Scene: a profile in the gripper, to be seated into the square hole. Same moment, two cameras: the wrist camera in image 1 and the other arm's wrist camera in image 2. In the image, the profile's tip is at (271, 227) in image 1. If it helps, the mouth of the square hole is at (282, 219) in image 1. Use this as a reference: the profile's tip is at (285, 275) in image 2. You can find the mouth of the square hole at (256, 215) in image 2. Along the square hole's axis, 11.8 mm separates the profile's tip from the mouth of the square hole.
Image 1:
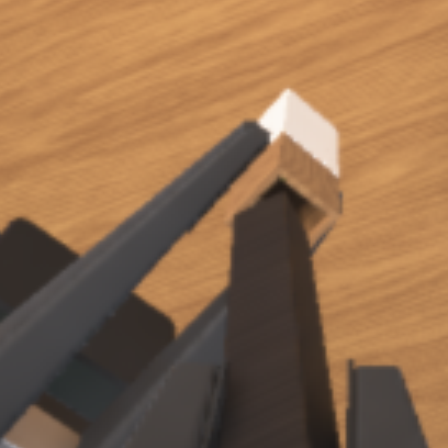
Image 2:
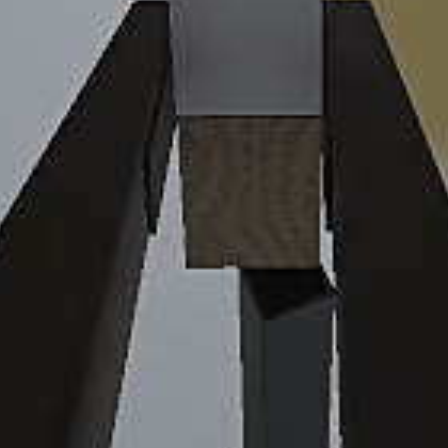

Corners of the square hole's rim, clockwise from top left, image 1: (279, 178), (326, 217), (285, 259), (238, 222)
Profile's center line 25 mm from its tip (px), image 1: (273, 285)
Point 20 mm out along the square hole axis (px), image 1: (277, 266)
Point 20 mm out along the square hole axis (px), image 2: (259, 334)
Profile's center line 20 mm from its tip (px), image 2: (285, 372)
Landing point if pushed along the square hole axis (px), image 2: (284, 204)
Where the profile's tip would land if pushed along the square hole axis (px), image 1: (274, 202)

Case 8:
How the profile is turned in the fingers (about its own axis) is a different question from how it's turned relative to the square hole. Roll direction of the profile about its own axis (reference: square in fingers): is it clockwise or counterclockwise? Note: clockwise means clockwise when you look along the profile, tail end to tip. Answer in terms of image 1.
Counterclockwise

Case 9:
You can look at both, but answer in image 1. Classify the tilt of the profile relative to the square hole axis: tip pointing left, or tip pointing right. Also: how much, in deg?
3.4° left

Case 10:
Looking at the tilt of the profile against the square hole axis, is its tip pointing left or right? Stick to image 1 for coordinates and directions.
Left

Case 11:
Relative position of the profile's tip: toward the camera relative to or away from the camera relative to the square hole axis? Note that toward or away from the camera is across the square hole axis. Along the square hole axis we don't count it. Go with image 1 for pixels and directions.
Toward

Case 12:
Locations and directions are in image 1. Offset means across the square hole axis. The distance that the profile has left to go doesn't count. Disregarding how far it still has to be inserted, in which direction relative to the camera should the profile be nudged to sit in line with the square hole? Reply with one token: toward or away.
away

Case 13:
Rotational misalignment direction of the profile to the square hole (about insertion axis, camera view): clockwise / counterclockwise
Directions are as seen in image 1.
clockwise

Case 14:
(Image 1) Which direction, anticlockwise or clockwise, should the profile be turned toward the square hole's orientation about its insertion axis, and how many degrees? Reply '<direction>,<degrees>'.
anticlockwise,22.7

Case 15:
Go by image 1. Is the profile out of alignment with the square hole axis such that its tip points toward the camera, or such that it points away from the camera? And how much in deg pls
3.9° away

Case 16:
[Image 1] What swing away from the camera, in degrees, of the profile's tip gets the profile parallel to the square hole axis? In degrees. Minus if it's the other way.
-3.9
